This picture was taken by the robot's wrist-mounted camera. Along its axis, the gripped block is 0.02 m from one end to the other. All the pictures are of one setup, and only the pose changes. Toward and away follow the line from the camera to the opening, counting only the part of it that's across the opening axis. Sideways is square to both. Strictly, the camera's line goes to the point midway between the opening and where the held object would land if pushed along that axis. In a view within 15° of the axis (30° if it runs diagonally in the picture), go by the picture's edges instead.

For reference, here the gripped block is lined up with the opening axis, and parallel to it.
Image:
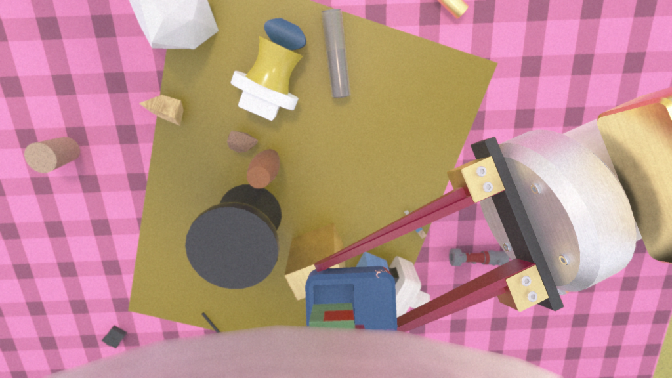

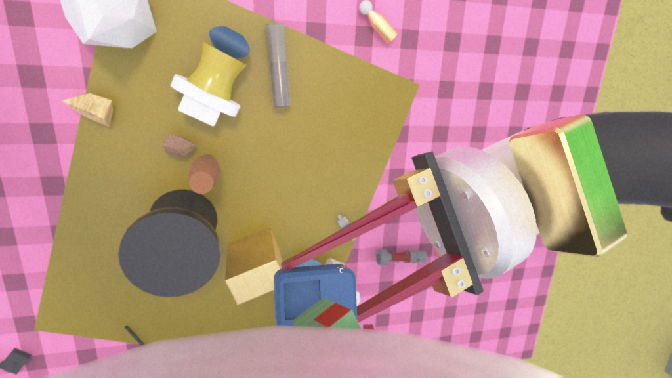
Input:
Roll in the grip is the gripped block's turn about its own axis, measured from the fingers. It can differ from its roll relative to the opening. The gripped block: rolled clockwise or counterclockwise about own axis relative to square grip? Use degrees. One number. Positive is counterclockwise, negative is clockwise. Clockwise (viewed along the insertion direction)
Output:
25
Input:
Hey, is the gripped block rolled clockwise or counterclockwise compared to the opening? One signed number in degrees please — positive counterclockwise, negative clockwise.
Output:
25
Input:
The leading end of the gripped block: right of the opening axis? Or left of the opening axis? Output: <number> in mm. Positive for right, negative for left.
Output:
-0.3
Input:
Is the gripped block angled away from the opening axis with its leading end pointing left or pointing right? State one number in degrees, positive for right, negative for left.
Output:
-15
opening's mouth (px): (302, 299)
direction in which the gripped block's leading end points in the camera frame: [-0.49, 0.05, 0.87]
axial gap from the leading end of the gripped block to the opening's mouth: 42.6 mm

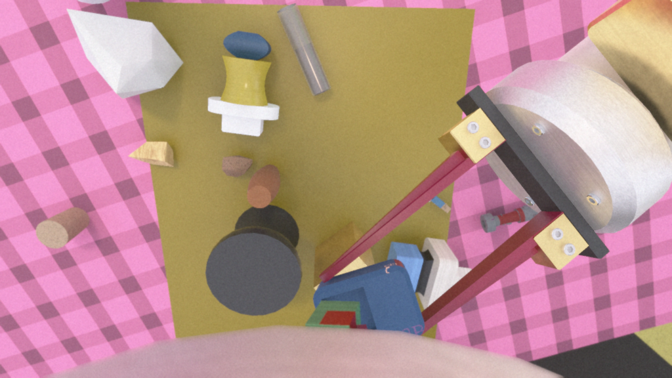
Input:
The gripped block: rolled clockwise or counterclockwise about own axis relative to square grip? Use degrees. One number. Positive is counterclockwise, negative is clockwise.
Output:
1
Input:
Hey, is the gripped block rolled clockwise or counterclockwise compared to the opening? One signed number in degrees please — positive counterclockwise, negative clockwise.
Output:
-15
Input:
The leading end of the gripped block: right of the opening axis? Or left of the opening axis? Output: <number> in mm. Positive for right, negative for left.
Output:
-2.4
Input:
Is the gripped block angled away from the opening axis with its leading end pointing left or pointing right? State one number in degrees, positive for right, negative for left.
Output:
7
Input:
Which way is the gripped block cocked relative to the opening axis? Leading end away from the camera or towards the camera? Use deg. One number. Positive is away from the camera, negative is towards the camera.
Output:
-7
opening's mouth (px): (348, 314)
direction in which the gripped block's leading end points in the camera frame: [0.22, -0.09, 0.97]
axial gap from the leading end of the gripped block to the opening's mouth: 8.7 mm

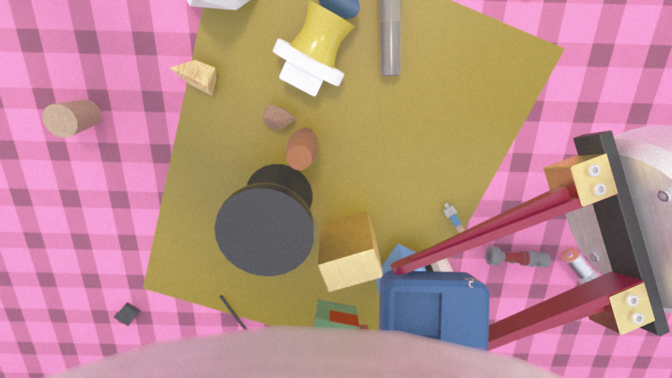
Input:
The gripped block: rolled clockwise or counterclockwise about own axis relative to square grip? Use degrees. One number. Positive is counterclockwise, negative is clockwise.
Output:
-13
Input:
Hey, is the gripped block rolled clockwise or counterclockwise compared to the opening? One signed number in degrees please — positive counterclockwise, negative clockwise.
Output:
-10
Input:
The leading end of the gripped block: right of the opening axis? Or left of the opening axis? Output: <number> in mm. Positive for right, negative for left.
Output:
-30.8
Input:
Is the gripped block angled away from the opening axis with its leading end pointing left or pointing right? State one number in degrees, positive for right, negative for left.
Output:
0
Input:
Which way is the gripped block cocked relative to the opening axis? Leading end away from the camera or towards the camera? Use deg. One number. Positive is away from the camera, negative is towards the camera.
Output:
0
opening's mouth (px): (417, 315)
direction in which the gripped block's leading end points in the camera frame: [0.00, -0.02, 1.00]
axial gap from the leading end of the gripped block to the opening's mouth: 0.2 mm

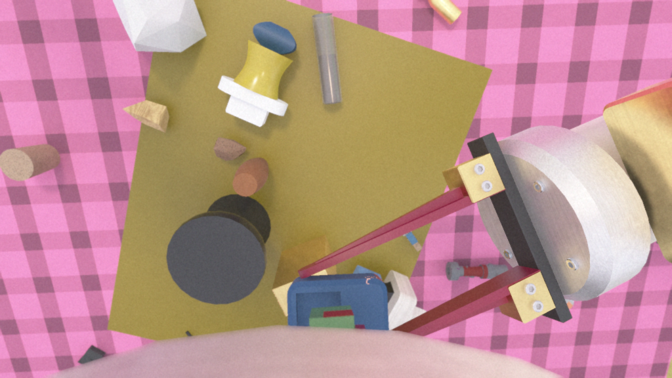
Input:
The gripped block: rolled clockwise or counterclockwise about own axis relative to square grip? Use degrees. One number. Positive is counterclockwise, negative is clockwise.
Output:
1
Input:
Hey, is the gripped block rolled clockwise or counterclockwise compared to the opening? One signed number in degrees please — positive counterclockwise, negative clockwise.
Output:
1
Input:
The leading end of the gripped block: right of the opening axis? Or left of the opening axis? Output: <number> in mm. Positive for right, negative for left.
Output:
5.2
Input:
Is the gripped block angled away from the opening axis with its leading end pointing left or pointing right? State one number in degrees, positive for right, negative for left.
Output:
-1
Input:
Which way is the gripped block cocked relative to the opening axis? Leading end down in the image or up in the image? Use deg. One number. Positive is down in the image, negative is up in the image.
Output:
4
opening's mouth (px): (319, 315)
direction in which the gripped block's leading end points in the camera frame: [-0.02, 0.14, 0.99]
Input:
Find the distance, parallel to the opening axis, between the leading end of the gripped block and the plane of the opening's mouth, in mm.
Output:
Unclear from nearly end-on: about 3 to 20 mm. A look from the side would help.

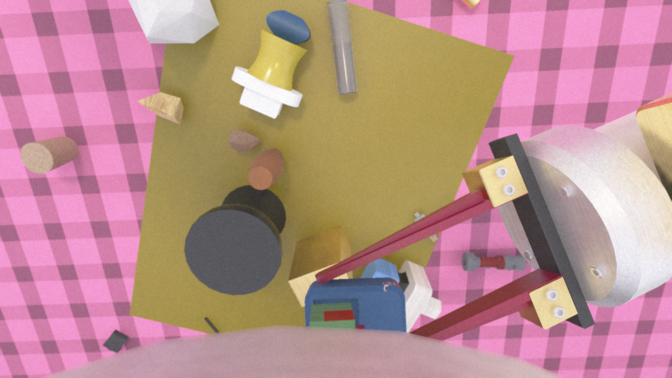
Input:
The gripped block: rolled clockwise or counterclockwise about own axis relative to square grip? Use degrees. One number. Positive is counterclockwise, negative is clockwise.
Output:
0
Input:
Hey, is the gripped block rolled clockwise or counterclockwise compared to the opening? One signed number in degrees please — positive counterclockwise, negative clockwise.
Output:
0
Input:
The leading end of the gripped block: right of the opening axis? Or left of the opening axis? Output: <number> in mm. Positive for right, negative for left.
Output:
-1.8
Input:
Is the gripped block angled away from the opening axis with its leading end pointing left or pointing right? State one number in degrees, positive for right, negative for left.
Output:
-4
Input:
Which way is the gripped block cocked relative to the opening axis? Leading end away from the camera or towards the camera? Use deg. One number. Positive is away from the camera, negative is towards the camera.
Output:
0
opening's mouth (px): (336, 321)
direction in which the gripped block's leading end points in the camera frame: [-0.04, 0.02, 1.00]
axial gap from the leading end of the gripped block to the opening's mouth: 7.0 mm

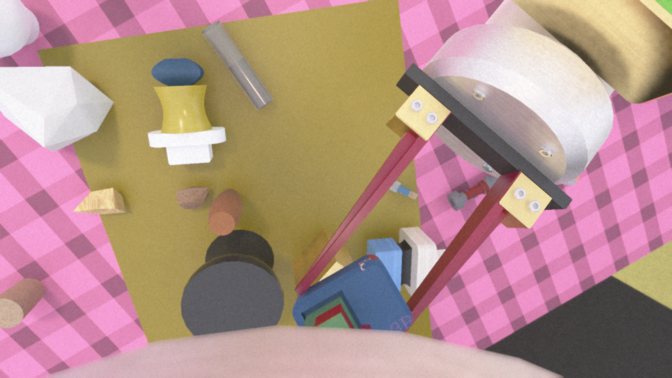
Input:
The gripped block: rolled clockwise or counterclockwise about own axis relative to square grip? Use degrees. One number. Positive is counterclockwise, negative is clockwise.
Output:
27
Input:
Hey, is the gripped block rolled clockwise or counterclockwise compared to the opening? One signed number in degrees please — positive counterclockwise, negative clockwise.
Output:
0
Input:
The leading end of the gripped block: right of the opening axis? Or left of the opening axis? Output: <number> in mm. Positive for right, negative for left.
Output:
0.1
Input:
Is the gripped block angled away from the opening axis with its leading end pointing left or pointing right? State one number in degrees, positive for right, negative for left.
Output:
0
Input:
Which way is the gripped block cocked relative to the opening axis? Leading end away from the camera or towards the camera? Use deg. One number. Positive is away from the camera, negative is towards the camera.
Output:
0
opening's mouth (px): (332, 322)
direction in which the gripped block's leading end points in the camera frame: [0.01, 0.02, 1.00]
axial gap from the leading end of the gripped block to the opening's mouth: 0.2 mm

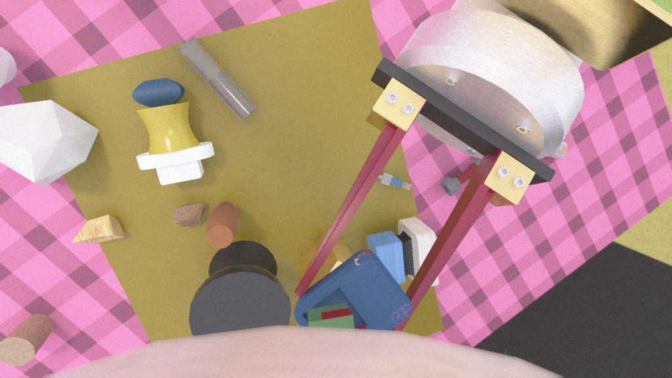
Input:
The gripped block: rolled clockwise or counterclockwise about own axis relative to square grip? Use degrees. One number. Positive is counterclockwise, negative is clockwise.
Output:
6
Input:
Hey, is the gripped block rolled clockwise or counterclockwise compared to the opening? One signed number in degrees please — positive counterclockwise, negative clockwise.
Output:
-29
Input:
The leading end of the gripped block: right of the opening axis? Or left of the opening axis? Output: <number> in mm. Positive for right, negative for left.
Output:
-1.8
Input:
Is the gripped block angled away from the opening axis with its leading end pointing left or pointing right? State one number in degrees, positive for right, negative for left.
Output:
-5
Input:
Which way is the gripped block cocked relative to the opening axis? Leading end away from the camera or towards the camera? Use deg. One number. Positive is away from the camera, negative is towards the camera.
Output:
4
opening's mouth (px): (334, 319)
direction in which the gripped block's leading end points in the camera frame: [-0.08, 0.10, 0.99]
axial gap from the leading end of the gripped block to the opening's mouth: 2.5 mm
